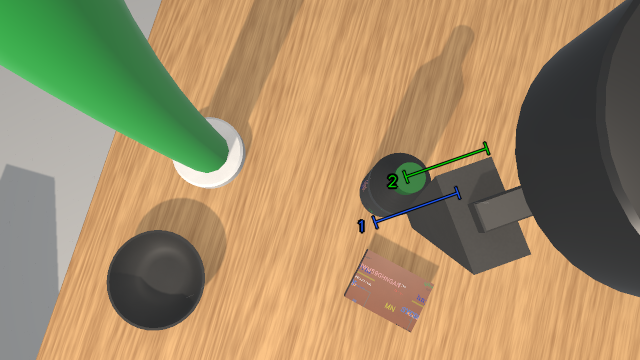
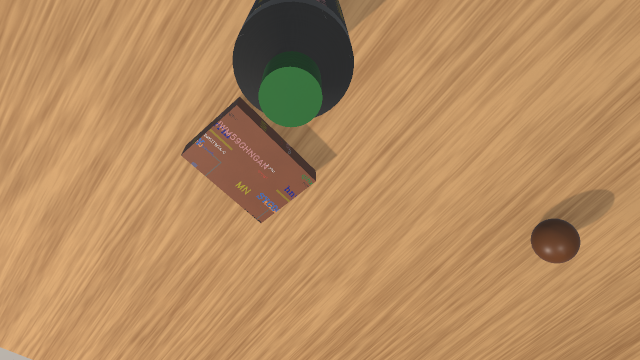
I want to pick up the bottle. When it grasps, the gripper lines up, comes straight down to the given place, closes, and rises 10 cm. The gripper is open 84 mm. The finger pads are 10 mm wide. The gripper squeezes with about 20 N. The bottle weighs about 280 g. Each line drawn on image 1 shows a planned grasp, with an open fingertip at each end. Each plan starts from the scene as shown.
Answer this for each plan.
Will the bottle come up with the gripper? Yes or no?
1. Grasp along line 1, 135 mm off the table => No
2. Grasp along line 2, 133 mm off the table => No
